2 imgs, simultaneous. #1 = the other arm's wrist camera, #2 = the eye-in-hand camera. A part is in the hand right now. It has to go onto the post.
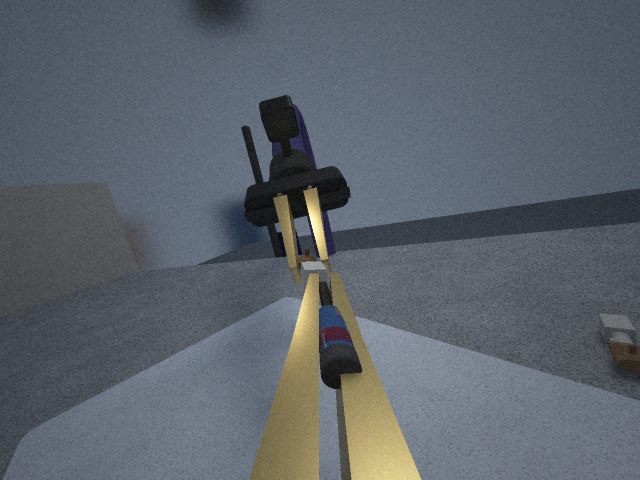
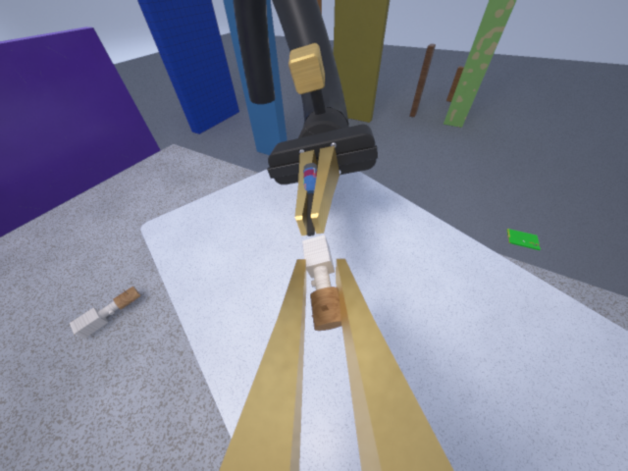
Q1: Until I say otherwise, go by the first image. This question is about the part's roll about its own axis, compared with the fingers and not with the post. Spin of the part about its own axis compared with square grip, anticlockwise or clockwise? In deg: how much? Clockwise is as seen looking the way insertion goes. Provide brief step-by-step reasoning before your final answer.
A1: Across its leading end, its midline runs from (304,279) to (327,278)
Square in the fingers, that would run from (304,282) to (327,276)
So it's rolled about 15° anticlockwise
Answer: 15° anticlockwise
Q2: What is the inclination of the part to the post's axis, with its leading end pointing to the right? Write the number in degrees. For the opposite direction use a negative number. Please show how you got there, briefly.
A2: Leading end at (315,279)
50 mm back along its center line: (306,261)
If it were straight, that would be at (313,261)
The difference has a component of 6.5 px to the left
At about 1.15 px/mm, that's 6.5 / 1.15 = 5.7 mm
Its back end leans asin(5.7 / 50) = 7° that way, so its leading end points to the right
Answer: 7
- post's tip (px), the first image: (322,284)
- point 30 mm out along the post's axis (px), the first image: (319,270)
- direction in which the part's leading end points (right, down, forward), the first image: [0.18, 0.16, -0.97]
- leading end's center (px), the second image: (316,244)
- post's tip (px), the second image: (310,234)
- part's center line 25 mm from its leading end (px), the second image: (321,275)
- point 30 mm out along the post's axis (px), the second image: (310,270)
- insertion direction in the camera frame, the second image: [-0.01, -0.75, 0.66]
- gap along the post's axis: 9.7 mm
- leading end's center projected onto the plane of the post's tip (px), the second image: (315,233)
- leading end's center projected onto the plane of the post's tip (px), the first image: (316,284)
